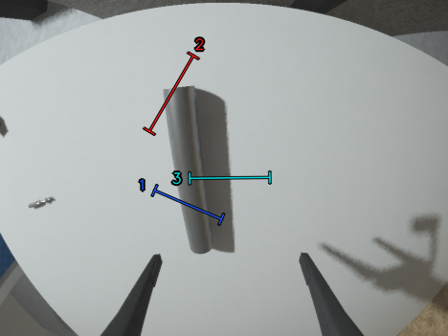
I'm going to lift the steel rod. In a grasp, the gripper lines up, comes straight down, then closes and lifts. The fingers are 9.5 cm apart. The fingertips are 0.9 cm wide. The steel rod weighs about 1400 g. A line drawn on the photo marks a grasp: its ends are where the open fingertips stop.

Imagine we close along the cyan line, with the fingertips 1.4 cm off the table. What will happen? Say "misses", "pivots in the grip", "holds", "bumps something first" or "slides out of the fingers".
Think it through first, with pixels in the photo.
Open fingertips: [189, 178] and [269, 177]
Way in: a finger hits the steel rod at [186, 182].
Answer: bumps something first
